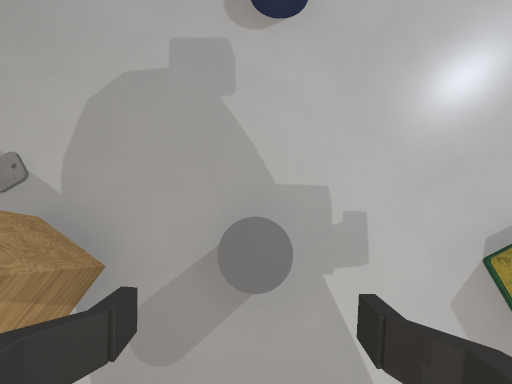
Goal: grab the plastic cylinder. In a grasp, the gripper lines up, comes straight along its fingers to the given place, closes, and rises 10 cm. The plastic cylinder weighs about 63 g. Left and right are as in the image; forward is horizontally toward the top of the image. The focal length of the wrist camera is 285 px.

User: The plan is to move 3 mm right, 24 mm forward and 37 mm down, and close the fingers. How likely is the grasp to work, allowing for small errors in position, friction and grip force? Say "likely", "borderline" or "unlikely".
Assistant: likely

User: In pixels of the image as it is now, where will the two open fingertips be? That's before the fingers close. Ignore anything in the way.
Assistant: [168, 256] and [338, 262]

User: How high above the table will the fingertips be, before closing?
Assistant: 27 mm
